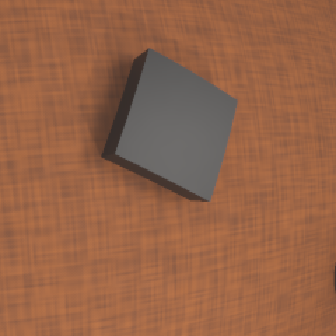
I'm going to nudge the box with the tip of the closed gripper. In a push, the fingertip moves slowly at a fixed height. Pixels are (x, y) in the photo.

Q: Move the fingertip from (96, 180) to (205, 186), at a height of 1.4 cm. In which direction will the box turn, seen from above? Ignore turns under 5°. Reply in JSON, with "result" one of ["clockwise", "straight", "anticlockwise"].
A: {"result": "anticlockwise"}
